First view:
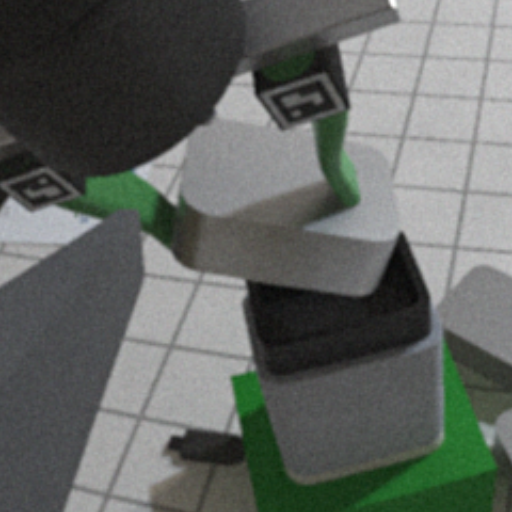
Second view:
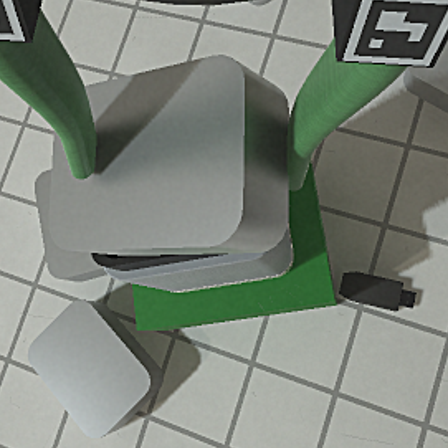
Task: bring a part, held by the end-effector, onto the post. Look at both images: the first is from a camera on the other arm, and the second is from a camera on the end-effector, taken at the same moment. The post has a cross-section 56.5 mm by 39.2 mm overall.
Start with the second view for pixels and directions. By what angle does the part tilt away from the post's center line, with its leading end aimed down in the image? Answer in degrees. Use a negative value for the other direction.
-2.3

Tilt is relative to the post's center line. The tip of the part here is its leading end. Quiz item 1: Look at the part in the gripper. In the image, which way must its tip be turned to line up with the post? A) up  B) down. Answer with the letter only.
B

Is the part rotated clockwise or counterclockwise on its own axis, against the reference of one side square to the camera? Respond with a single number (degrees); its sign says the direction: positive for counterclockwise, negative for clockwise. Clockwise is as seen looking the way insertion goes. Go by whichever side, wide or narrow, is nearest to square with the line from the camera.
18.2

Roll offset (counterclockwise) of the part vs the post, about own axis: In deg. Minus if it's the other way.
-10.4

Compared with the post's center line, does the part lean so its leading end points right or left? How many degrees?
right, 20.9°

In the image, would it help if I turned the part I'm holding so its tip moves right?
No

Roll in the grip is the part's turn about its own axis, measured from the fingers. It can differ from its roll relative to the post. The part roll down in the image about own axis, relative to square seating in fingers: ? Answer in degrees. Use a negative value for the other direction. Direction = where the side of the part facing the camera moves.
-2.0

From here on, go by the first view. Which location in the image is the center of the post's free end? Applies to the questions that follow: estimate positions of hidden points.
(334, 284)

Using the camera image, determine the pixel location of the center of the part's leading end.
(275, 232)

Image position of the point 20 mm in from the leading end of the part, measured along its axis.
(290, 182)

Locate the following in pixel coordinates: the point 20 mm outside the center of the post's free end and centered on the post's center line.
(327, 242)

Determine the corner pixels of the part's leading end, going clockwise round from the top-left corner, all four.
(181, 169), (368, 201), (380, 300), (167, 267)

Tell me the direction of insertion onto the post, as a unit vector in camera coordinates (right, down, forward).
[0.10, 0.76, 0.64]

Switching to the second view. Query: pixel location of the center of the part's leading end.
(189, 174)

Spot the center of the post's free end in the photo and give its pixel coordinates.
(167, 197)

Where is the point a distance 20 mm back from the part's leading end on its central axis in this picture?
(142, 160)

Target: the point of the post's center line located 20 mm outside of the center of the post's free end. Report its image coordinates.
(147, 183)

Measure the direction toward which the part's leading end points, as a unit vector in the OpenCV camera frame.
[0.54, 0.13, 0.83]

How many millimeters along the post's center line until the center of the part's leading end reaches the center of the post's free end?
27.5 mm

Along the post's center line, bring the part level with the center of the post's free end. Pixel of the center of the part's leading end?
(211, 195)

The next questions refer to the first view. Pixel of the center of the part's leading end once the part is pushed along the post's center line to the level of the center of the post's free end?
(288, 290)
